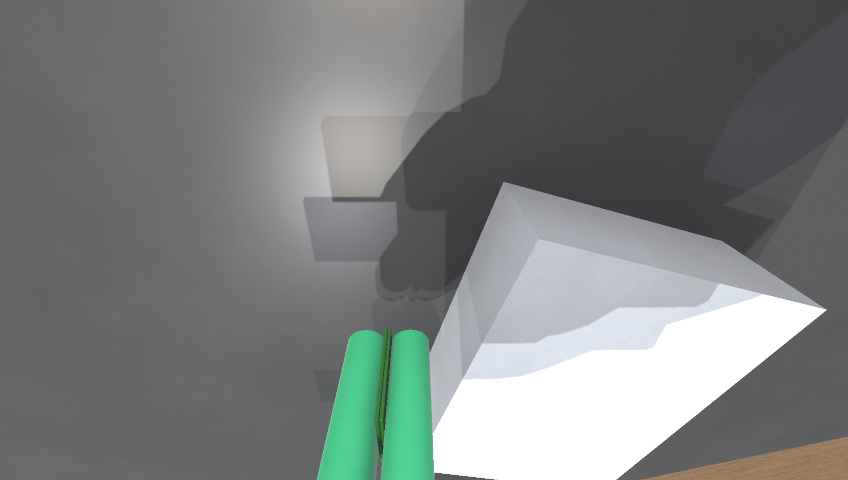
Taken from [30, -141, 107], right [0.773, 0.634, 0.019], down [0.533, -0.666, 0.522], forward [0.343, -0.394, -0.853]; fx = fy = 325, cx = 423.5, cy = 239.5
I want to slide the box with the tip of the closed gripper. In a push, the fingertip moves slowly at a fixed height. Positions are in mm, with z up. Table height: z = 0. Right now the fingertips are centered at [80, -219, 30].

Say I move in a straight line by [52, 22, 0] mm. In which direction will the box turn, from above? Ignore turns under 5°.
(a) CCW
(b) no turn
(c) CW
b
